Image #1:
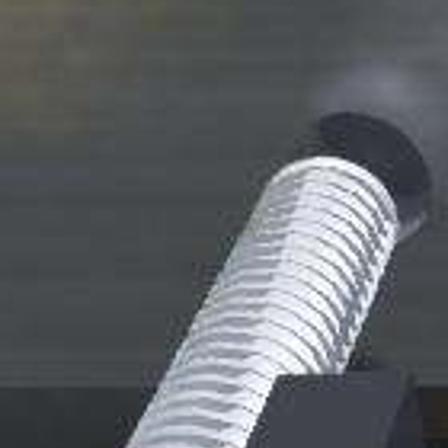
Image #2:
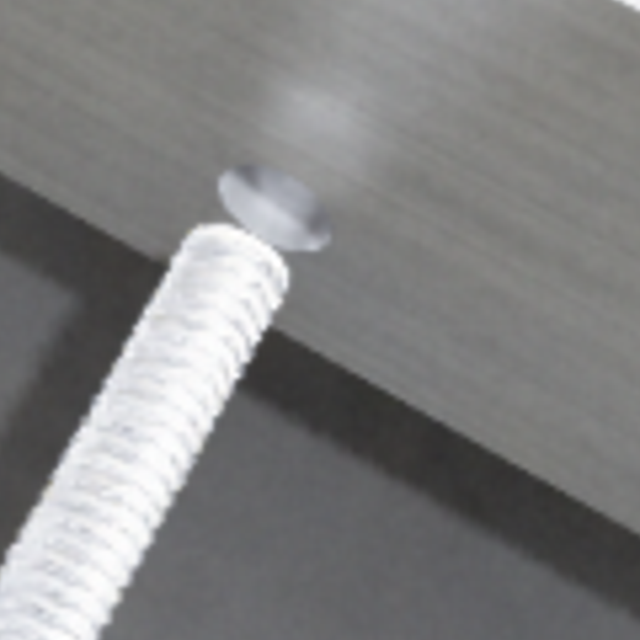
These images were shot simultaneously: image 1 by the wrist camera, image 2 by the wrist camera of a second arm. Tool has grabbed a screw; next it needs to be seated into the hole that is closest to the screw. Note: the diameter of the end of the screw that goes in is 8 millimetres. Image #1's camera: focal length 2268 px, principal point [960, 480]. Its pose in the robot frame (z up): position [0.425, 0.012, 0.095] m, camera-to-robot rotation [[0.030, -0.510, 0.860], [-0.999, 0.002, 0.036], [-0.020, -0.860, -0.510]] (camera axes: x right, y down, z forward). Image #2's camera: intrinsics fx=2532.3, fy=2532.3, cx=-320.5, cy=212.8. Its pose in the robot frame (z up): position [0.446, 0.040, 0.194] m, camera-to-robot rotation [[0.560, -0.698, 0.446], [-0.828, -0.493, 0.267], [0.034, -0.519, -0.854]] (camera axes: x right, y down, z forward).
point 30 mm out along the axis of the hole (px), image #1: [199, 425]
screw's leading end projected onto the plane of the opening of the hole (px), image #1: [355, 179]
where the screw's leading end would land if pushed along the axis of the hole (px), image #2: [273, 206]

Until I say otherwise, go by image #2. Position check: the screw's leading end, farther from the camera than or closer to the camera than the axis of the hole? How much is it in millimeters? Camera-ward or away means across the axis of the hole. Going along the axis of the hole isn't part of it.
0 mm
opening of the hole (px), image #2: [275, 208]
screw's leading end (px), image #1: [331, 216]
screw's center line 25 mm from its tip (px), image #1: [226, 438]

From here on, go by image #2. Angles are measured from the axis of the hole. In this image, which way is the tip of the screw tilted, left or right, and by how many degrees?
Left, 3 degrees
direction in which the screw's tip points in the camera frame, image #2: [0.51, -0.74, 0.44]
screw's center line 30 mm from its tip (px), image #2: [48, 602]
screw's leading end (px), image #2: [238, 259]
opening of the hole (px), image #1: [358, 181]
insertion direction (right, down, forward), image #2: [0.56, -0.70, 0.45]
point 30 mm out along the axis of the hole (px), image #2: [69, 524]

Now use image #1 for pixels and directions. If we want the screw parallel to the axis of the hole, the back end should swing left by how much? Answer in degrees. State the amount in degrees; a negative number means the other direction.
+3

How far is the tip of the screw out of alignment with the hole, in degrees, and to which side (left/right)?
3 degrees, left
